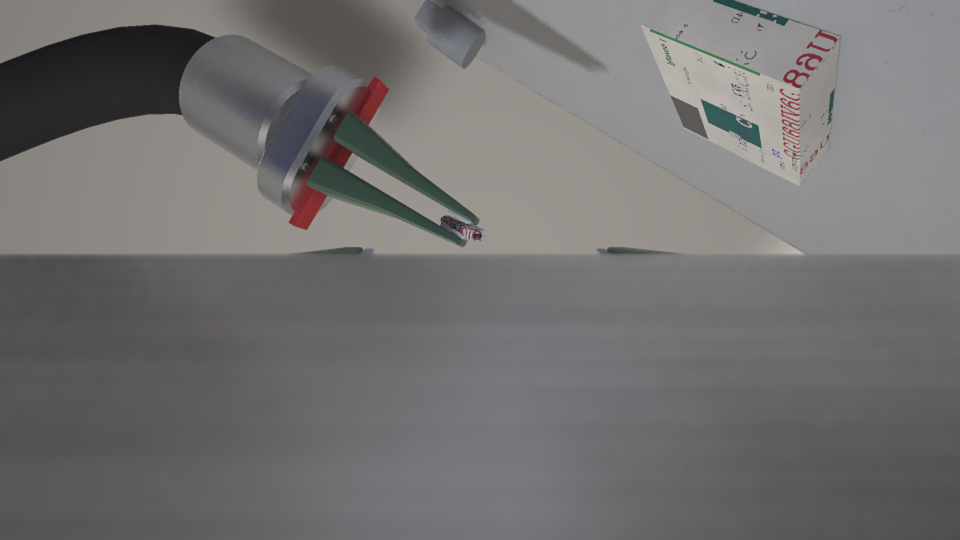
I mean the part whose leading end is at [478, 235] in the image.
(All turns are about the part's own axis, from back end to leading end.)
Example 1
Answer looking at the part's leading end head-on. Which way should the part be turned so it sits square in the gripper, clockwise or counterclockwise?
clockwise

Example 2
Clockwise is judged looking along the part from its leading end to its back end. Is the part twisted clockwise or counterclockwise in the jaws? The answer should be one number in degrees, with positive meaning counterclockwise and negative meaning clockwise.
27.5

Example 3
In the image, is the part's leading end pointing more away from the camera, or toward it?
toward

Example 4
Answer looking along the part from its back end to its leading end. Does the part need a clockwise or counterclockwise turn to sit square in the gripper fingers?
counterclockwise
